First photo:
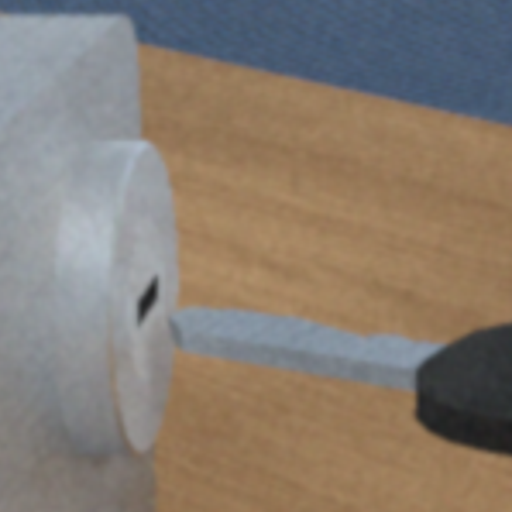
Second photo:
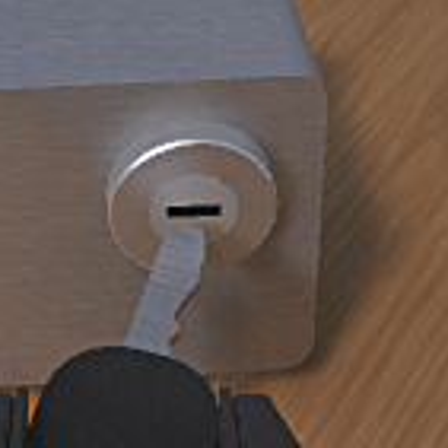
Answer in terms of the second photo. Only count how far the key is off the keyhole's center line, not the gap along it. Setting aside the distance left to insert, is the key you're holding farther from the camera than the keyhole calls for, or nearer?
Farther

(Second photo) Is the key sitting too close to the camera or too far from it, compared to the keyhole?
Too far

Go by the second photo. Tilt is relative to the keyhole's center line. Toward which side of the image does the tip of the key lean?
Right

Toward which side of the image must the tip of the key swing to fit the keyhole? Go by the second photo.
Left

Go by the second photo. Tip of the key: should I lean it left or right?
Left.
